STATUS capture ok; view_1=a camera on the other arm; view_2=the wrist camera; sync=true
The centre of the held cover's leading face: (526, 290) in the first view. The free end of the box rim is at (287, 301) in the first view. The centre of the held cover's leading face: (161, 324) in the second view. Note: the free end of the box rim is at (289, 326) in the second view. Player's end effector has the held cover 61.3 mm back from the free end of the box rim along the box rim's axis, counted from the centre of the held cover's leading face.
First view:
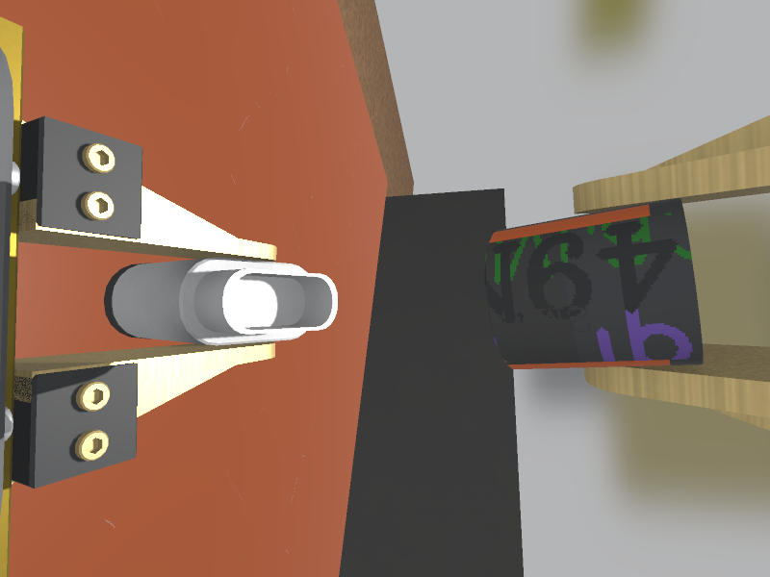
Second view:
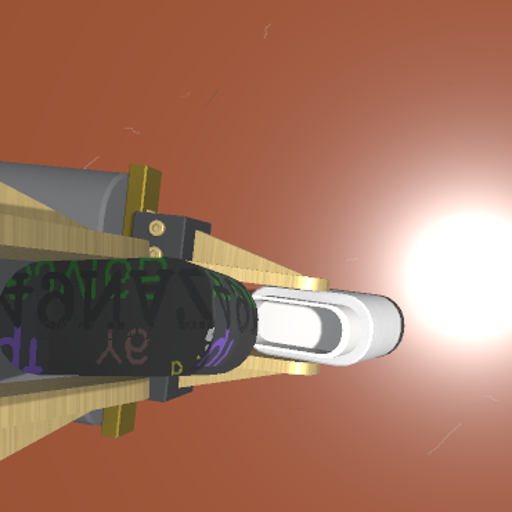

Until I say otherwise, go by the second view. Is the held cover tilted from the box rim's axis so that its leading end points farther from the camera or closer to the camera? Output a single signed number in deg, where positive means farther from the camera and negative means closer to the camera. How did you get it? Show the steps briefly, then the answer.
If it were straight, the held cover would be seen about 34° from end-on
It's seen about 27° from end-on
Its tail end leans 34 - 27 = 7° closer to the camera, so its leading end points farther from the camera
Answer: 7

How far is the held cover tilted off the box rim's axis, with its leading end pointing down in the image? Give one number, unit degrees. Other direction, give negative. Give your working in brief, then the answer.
Leading end at (161, 324)
20 mm back along its center line: (108, 317)
If it were straight, that would be at (96, 327)
The difference has a component of 9.3 px up in the image
At about 5.77 px/mm, that's 9.3 / 5.77 = 1.6 mm
Its tail end leans asin(1.6 / 20) = 5° that way, so its leading end points down in the image
Answer: 5

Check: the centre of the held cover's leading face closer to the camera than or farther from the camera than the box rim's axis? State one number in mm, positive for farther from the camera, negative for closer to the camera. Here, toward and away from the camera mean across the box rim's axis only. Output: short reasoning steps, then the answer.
The second view: leading end at (161, 324), box rim at (289, 326)
The first view: leading end at (526, 290), box rim at (287, 301)
Let g be the gap along the axis, d the offset away from the second view's camera, and s the offset downward in the second view
s ≈ -2.4 mm
In the second view it looks 25.7 mm out along the axis: 0.39 g + 0.92 d + 0.01 s = 25.7
In the first view it looks 38.4 mm out along the axis: 0.65 g - 0.74 d + 0.15 s = 38.4
Solving: g = 61.7 mm, d = 1.8 mm
Answer: 1.8

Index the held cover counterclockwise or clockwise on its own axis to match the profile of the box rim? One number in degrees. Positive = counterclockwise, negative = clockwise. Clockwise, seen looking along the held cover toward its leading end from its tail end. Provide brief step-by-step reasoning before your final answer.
Across its leading end, its midline runs from (159, 374) to (163, 275)
Matched to the box rim, that would run from (153, 373) to (169, 275)
So it's rolled about 8° counterclockwise
Answer: -8

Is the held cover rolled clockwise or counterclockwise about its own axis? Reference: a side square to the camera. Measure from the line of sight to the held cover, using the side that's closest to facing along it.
Counterclockwise
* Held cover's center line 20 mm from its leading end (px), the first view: (666, 274)
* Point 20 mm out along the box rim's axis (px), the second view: (259, 328)
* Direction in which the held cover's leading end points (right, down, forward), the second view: [0.21, 0.10, 0.97]
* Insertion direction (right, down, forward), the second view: [0.33, 0.01, 0.94]
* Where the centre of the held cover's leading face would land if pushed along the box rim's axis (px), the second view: (283, 317)
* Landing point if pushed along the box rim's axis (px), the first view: (280, 293)

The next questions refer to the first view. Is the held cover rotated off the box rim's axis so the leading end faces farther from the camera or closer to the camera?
Closer

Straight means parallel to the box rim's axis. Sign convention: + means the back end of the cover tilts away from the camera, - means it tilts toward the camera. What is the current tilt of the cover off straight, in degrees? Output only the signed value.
+6

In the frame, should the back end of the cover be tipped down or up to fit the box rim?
down

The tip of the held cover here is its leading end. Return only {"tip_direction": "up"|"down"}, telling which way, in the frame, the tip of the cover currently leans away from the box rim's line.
{"tip_direction": "down"}

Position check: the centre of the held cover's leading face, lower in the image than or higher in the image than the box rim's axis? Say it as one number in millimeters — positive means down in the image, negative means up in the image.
-2.1

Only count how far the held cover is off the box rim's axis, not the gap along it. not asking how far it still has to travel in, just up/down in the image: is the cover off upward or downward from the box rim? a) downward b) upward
b
